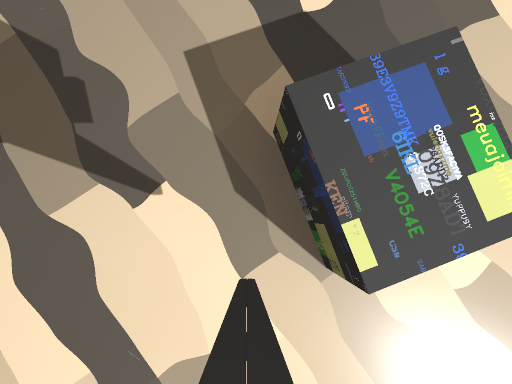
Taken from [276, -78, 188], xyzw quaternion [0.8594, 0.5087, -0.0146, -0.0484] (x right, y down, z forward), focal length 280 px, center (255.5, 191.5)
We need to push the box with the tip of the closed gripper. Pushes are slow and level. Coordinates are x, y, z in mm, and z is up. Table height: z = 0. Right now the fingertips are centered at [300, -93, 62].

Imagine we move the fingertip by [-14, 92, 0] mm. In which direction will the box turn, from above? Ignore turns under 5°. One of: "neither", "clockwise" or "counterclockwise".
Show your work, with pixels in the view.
The push goes from [247, 283] to [406, 156].
In the view, it goes mostly right.
The center of mass is at [380, 167]. Projected to the push's height, it's at [408, 155].
The push's line passes through the center of mass.
Pushing right, through the center of mass, slides it with almost no turn.
Answer: neither

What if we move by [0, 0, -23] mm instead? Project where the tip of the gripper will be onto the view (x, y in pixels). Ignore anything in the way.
[247, 273]

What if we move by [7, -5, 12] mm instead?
[243, 312]

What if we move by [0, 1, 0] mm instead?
[250, 281]
